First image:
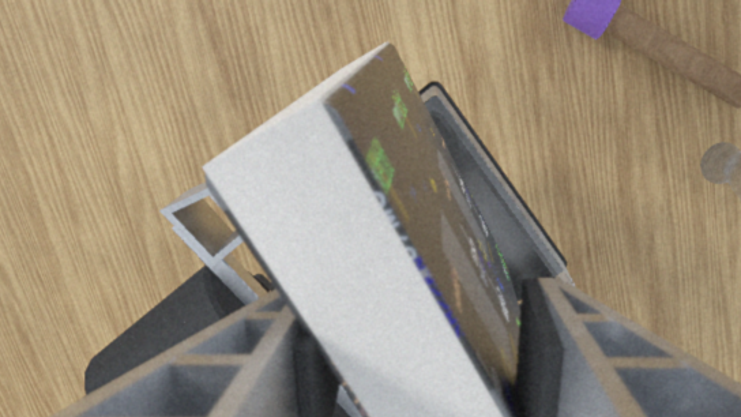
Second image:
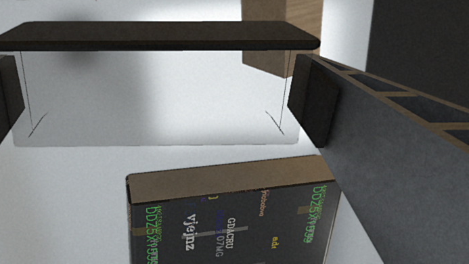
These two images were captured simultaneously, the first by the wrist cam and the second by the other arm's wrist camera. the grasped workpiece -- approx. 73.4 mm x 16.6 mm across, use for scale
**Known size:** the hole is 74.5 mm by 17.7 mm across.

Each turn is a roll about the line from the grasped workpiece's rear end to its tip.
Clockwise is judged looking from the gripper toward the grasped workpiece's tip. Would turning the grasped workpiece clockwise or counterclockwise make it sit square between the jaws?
clockwise
